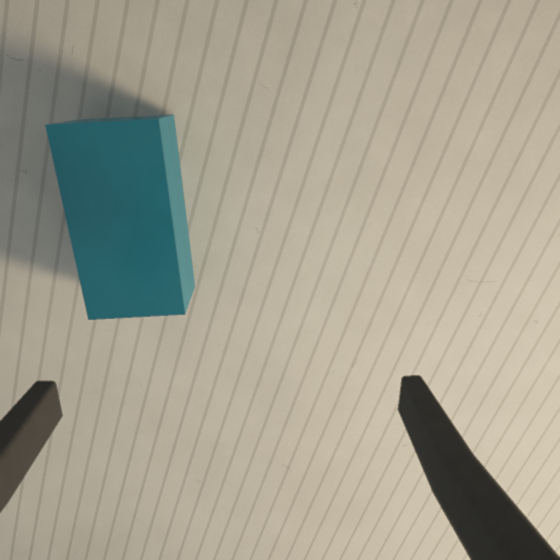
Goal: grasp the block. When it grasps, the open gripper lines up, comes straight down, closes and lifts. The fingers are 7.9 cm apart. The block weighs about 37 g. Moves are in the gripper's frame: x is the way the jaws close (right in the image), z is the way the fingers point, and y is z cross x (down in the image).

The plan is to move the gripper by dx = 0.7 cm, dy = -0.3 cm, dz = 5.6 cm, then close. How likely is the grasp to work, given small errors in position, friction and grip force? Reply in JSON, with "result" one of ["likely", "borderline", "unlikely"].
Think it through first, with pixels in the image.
Open fingertips: (144, 292) and (377, 290)
Their height above the table: 0.9 cm
Way in: a finger hits the block at (119, 294).
Answer: {"result": "unlikely"}
